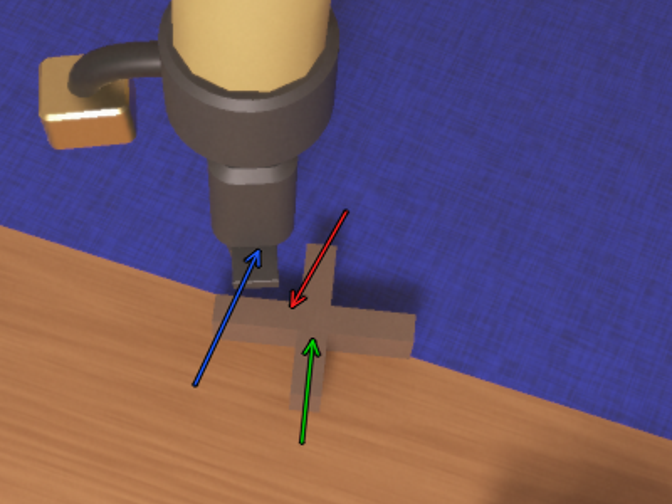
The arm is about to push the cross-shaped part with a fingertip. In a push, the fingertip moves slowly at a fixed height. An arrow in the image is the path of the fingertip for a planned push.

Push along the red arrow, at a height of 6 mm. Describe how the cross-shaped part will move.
It slides, and turns counterclockwise by about 20° (seen from above).
